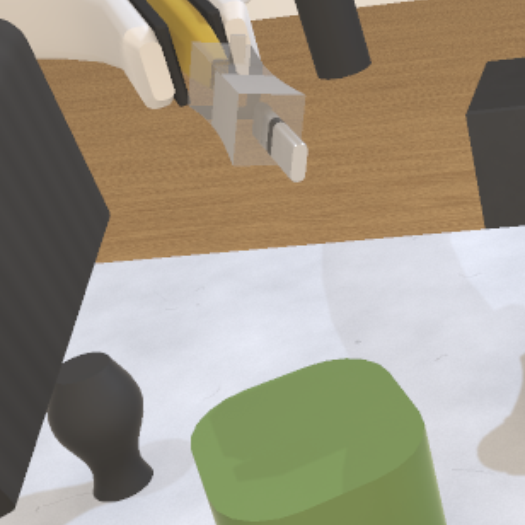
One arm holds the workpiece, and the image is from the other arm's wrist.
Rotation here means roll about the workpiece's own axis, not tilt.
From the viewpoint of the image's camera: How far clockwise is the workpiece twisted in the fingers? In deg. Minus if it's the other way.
+19
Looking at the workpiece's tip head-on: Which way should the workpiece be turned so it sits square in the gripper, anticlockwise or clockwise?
Anticlockwise
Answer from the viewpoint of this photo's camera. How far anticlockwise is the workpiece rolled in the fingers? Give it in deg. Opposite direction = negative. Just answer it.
-19
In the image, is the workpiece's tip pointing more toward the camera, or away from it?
Toward
